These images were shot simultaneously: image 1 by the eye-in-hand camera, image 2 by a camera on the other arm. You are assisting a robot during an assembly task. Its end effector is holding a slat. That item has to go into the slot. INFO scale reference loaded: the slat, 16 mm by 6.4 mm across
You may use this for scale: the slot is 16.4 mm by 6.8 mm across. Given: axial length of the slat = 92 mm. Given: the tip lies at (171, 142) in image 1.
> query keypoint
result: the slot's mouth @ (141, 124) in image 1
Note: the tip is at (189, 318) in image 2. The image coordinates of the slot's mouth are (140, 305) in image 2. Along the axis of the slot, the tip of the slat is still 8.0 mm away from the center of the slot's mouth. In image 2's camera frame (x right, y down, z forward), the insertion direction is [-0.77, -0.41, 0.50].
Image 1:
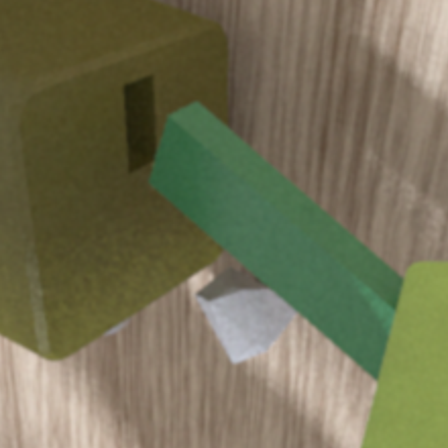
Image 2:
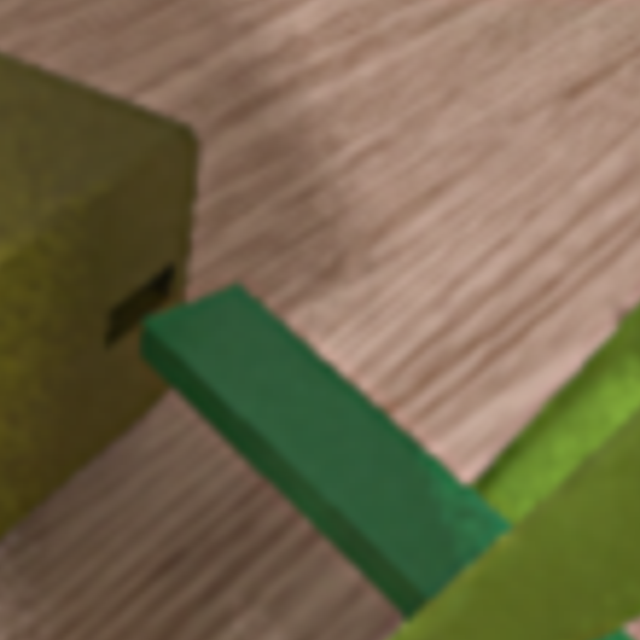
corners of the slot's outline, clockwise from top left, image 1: (123, 85), (153, 73), (157, 160), (128, 174)
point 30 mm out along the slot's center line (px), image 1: (285, 183)
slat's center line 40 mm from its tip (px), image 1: (352, 298)
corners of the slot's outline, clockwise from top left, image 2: (107, 311), (175, 259), (171, 299), (104, 352)
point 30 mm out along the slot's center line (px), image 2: (326, 392)
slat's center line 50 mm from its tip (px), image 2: (424, 539)
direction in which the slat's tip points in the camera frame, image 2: [-0.47, -0.55, 0.69]
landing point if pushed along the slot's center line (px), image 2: (141, 296)
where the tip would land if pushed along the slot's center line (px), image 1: (134, 127)
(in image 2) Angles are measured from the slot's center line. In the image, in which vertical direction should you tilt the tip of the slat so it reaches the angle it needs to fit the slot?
Down
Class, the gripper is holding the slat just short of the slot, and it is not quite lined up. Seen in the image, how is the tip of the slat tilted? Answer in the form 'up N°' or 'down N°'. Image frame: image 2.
up 13.6°
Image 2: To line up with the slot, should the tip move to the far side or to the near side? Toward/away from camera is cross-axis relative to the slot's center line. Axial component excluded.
far side
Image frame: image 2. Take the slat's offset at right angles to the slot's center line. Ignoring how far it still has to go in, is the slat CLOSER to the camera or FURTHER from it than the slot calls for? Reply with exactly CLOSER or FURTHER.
CLOSER
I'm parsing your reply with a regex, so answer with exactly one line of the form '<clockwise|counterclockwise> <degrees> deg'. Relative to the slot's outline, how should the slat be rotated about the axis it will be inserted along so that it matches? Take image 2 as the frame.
clockwise 3.9 deg
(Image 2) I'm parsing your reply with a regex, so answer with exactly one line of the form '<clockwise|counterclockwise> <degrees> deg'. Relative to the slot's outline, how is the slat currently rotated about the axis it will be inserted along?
counterclockwise 3.9 deg
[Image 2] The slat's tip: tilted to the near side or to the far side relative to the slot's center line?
far side
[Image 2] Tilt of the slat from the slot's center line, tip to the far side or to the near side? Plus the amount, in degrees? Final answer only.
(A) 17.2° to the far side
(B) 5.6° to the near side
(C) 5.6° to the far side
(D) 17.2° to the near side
A
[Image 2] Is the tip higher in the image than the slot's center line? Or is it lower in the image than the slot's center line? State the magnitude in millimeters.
higher, 1 mm
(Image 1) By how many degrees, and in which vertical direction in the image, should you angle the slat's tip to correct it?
17.8° down
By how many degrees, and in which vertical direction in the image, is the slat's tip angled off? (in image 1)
17.8° up
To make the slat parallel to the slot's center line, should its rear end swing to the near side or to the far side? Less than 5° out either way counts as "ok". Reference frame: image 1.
near side
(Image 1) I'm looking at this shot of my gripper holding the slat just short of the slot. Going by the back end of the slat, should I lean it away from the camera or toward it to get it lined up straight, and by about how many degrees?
Toward the camera, 12.8°
